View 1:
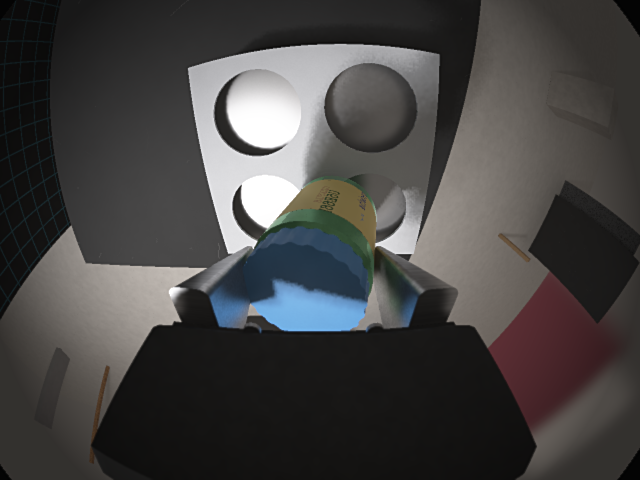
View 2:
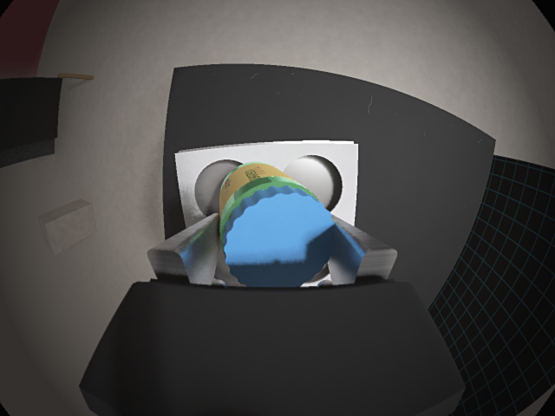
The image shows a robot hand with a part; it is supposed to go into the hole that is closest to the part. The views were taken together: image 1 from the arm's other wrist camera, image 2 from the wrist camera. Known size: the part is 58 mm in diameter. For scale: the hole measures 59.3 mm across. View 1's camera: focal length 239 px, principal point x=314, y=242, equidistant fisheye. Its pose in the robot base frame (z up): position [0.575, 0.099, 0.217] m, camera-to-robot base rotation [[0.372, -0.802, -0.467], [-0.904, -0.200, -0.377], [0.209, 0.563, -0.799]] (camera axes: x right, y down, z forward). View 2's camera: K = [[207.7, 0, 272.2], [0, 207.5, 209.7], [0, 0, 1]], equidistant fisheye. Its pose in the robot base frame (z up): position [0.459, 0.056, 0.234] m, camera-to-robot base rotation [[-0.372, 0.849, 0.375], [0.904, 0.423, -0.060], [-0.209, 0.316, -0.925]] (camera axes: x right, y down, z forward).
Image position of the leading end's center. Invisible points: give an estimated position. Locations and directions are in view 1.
x=334, y=215
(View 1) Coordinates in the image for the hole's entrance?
x=367, y=211
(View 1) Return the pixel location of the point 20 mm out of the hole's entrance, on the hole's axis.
x=371, y=226
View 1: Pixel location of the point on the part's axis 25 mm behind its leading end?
x=327, y=232
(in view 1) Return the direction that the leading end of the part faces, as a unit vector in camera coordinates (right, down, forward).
[0.24, -0.52, 0.82]
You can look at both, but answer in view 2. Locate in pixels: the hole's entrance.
x=226, y=193
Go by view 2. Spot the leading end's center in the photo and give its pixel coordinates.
x=255, y=196
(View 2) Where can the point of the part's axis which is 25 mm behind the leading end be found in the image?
x=260, y=207
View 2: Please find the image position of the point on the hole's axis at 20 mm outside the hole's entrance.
x=223, y=200
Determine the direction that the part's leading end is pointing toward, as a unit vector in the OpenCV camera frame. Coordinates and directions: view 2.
[-0.24, -0.36, 0.90]
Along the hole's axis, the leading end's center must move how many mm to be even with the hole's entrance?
8.5 mm
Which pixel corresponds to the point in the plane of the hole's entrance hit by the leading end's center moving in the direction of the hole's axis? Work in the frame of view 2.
x=255, y=194
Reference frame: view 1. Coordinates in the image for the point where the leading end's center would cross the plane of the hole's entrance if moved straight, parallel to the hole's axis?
x=334, y=209
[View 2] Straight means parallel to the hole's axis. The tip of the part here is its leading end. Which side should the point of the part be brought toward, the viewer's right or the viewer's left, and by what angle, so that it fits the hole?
The viewer's right, 10°
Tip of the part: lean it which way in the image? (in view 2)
Right
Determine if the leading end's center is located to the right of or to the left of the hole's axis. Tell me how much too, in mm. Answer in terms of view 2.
right, 24.4 mm
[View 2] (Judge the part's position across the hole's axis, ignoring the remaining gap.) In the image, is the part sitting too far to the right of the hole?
Yes
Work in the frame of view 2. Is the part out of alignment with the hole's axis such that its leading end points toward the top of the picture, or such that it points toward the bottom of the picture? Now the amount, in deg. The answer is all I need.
up, 4 degrees
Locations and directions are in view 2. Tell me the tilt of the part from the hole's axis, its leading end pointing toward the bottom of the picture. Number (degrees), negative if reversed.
-4
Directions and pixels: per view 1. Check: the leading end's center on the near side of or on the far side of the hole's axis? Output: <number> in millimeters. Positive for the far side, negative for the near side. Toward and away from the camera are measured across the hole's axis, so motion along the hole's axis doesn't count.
-5.6
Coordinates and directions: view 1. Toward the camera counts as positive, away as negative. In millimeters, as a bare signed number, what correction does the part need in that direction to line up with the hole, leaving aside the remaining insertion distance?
-5.6
